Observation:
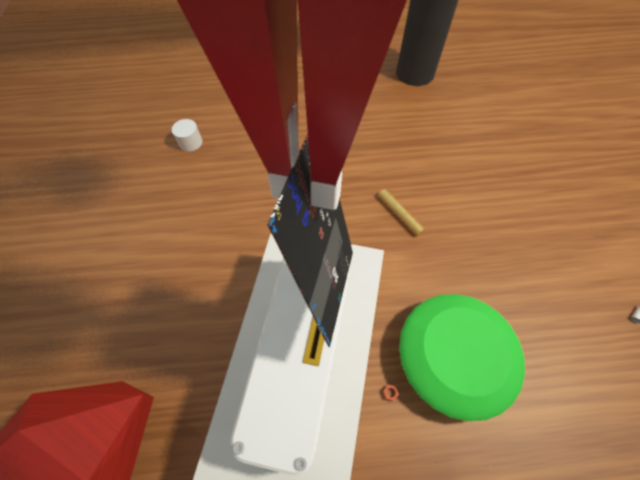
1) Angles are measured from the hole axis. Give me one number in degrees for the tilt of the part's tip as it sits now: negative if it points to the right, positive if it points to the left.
-13°

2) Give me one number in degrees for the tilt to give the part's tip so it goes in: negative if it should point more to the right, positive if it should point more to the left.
+13°

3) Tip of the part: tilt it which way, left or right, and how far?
13° to the left

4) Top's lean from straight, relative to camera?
11° away from the camera.

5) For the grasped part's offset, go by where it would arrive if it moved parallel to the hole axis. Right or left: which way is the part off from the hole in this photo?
It's off to the right.

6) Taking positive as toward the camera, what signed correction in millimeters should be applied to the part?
-1 mm

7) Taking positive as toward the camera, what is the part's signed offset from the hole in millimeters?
+1 mm

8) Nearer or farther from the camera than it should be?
nearer
